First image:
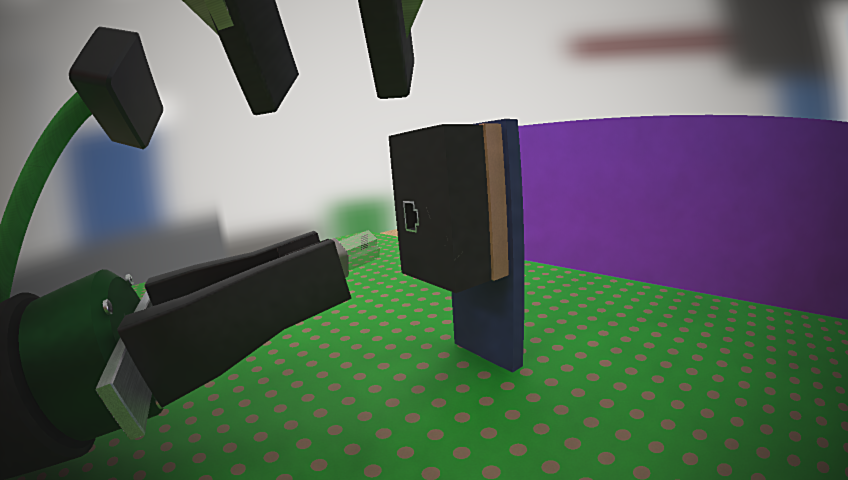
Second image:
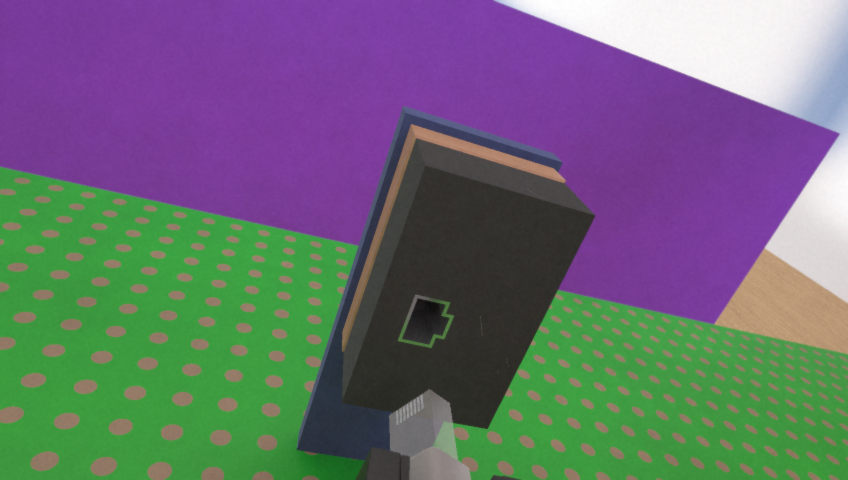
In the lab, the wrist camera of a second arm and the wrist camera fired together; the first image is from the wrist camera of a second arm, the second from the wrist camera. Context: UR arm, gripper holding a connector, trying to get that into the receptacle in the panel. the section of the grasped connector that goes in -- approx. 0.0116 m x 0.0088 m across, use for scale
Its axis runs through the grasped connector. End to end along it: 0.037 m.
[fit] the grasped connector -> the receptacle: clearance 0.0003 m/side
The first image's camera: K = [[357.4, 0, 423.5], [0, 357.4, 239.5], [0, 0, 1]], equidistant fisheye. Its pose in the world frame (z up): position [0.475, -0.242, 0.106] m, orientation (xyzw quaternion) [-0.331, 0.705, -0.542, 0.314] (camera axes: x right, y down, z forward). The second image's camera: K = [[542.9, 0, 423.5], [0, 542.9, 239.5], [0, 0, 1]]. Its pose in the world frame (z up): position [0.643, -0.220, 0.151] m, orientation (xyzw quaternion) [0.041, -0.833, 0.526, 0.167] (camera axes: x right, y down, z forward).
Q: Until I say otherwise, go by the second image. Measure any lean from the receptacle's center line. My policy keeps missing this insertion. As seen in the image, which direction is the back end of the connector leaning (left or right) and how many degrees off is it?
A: Left, 2 degrees

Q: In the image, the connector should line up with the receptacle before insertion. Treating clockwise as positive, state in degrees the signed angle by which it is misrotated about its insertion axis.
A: +29°

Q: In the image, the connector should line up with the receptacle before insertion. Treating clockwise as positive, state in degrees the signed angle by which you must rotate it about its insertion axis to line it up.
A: -29°

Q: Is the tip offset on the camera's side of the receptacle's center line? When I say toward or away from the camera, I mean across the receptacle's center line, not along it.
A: No

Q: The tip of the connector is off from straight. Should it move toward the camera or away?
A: away

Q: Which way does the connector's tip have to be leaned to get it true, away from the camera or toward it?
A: Away
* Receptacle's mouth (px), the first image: (409, 216)
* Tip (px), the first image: (372, 244)
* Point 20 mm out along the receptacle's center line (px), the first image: (370, 224)
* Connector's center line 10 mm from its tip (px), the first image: (352, 252)
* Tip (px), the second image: (419, 408)
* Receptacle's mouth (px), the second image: (423, 321)
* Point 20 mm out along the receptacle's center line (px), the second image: (433, 377)
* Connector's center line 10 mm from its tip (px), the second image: (422, 449)
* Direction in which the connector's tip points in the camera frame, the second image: [-0.08, -0.56, 0.82]
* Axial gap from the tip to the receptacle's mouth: 1.98 cm
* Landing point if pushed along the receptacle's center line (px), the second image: (411, 350)
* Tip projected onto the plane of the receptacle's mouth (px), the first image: (411, 235)

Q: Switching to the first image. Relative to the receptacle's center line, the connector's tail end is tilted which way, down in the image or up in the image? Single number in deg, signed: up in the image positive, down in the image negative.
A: -8

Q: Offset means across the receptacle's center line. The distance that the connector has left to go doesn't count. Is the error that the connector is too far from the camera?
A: Yes

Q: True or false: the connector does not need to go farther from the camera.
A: True
